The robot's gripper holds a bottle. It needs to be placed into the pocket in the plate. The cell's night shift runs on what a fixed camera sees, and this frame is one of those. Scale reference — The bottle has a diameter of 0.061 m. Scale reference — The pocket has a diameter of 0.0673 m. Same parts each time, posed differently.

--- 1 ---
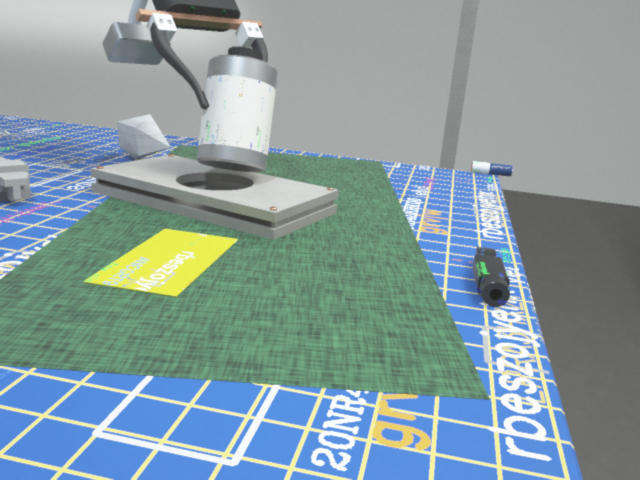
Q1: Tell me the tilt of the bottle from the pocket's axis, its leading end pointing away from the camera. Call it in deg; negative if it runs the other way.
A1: -19

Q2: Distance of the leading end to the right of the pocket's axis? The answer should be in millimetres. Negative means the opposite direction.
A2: 13.4
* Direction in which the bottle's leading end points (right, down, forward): [-0.12, 0.99, -0.02]

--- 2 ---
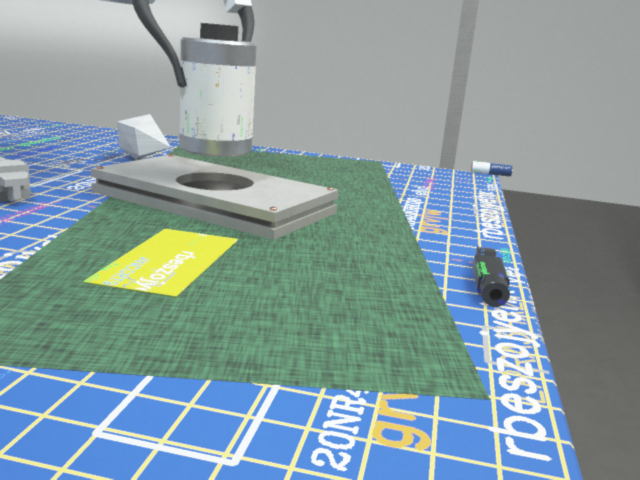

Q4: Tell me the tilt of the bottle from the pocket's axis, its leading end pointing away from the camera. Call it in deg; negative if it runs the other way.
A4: 0

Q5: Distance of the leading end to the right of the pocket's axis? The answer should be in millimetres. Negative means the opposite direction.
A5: 0.0
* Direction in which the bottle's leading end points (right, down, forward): [-0.08, 0.95, 0.31]

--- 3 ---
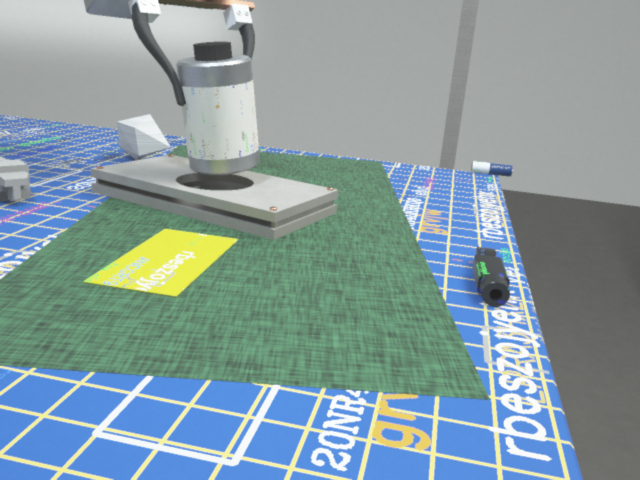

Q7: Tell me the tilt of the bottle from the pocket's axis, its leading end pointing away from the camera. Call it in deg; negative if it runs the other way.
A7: 4

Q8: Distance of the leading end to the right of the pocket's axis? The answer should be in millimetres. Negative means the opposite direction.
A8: 8.2
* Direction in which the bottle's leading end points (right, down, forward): [0.04, 0.92, 0.39]

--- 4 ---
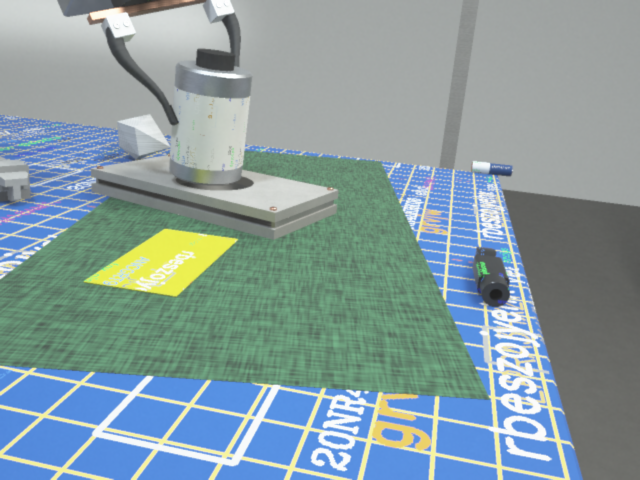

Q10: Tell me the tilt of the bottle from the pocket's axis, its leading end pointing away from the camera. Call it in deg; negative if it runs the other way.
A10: 5

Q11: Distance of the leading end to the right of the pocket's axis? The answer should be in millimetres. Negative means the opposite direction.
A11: -8.3
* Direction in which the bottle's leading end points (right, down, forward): [-0.16, 0.91, 0.37]

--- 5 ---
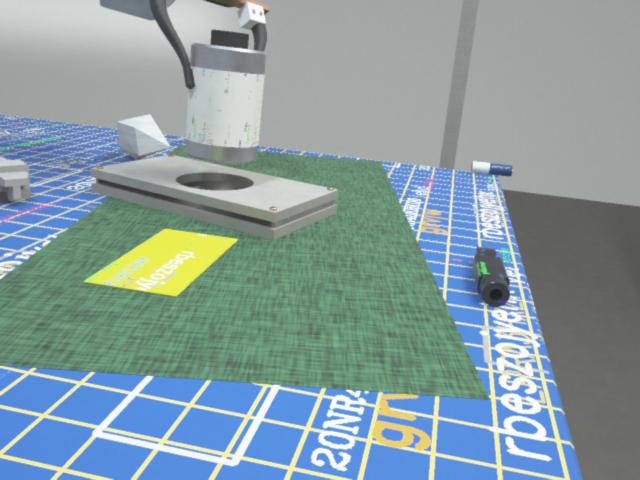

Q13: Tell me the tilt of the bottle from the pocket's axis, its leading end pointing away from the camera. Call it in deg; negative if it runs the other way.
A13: -2

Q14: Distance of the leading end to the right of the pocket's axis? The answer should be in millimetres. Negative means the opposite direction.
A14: 4.6
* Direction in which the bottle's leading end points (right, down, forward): [-0.12, 0.95, 0.28]
